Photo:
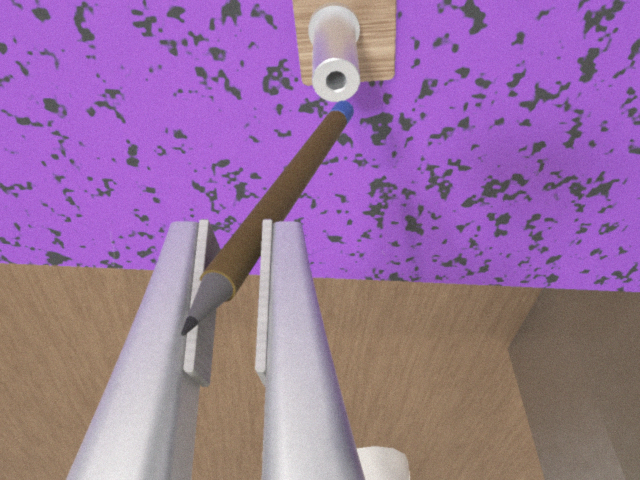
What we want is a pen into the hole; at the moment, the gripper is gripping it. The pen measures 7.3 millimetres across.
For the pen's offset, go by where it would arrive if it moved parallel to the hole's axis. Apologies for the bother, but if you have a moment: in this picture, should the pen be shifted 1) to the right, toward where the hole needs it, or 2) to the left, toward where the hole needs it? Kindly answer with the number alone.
2

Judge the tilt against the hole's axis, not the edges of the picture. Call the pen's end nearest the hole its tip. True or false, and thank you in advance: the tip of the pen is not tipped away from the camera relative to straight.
False

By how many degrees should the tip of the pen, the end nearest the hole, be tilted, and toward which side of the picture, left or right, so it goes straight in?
14° to the left

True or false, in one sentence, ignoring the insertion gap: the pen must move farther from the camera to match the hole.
True, it must move farther from the camera.

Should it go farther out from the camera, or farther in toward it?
Farther out from the camera, 2.0 mm.
